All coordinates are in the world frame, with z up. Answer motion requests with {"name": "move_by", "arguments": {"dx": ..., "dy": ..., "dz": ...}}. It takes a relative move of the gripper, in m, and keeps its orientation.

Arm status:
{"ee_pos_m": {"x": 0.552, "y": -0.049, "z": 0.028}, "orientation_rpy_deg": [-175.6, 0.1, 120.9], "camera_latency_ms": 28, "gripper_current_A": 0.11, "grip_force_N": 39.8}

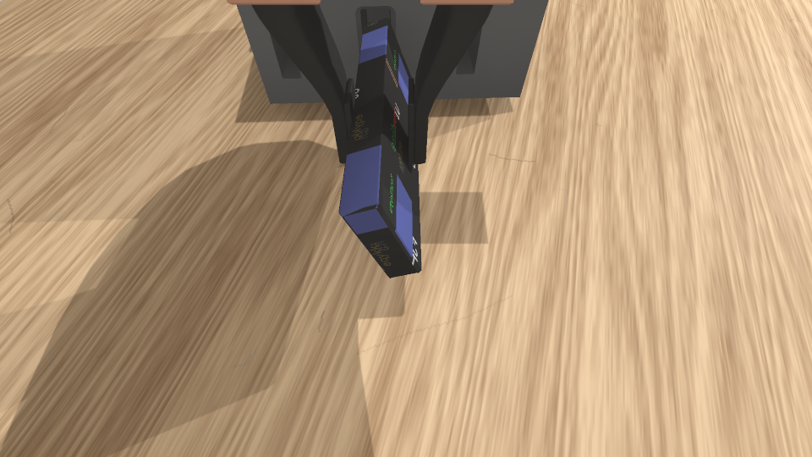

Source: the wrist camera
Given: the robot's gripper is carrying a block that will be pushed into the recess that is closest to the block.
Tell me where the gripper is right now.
{"x": 0.552, "y": -0.049, "z": 0.028}
